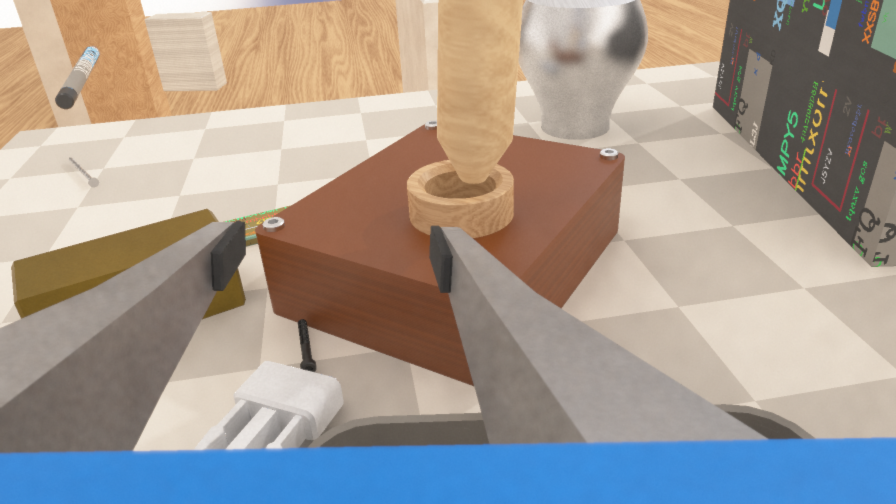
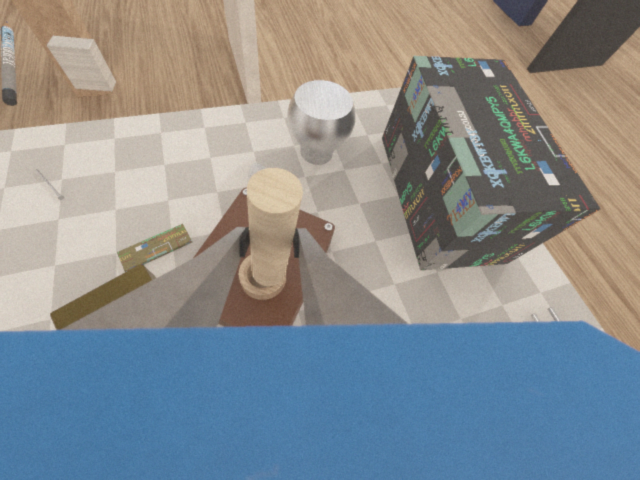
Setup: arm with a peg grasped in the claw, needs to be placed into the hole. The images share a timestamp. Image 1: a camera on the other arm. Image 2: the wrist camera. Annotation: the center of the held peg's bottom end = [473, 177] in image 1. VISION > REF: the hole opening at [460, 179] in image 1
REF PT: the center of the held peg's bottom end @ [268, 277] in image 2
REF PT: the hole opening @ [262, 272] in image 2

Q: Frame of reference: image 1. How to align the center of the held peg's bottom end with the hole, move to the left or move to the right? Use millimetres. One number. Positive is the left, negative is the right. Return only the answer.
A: 3.9

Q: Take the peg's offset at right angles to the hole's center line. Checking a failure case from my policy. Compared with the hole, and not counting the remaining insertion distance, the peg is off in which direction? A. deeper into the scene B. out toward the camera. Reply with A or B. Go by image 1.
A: B

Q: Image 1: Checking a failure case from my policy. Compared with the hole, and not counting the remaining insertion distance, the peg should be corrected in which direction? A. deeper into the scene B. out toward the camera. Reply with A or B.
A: A

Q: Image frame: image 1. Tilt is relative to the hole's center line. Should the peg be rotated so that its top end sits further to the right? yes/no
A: no
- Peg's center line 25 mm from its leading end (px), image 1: [476, 96]
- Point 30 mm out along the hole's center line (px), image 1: [456, 83]
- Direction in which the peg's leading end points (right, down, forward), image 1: [-0.02, 0.85, 0.53]
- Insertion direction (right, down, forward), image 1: [0.05, 0.86, 0.51]
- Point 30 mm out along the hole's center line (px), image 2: [259, 254]
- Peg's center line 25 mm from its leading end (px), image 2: [269, 263]
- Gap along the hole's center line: 2.7 mm
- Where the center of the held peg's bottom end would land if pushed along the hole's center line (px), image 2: [268, 278]
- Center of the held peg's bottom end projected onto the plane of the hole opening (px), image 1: [473, 186]

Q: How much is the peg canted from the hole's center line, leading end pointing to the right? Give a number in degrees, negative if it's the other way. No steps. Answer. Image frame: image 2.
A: -4

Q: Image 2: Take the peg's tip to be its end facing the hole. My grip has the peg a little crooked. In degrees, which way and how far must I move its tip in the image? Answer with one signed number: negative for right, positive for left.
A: -4°
